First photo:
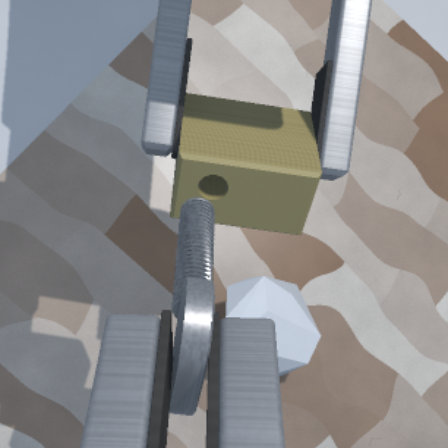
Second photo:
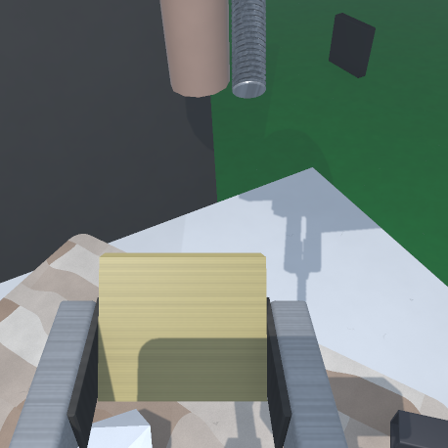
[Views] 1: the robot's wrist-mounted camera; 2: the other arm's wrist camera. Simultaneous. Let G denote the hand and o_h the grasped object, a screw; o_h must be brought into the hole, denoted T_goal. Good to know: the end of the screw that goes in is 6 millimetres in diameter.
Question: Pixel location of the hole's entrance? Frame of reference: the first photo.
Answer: [213, 187]
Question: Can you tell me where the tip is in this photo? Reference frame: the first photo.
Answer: [197, 210]
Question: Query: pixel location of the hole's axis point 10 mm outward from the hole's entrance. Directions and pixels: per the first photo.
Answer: [212, 215]
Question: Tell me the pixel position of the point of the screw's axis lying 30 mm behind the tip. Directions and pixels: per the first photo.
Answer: [189, 345]
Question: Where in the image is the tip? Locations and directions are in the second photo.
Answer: [249, 91]
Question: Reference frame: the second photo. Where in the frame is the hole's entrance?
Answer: [218, 254]
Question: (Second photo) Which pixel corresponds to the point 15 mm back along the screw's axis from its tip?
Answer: [248, 6]
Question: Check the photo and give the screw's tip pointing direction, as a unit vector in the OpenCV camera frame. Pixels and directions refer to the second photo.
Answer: [0.00, 1.00, -0.04]
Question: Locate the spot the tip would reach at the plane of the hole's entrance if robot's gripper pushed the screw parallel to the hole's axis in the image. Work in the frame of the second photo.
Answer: [249, 249]
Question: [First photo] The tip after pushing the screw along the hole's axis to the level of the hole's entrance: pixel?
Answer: [202, 128]
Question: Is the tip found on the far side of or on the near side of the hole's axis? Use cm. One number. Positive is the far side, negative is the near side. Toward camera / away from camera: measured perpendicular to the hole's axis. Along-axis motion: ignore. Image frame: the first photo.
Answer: -1.45
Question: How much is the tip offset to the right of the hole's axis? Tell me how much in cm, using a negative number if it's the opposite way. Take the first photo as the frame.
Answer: -0.28
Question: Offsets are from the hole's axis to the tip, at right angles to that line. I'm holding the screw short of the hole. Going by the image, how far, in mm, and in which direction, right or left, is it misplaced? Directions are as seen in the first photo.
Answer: 2.8 mm, left
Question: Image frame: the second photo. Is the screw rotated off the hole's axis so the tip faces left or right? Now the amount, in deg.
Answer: 0 degrees
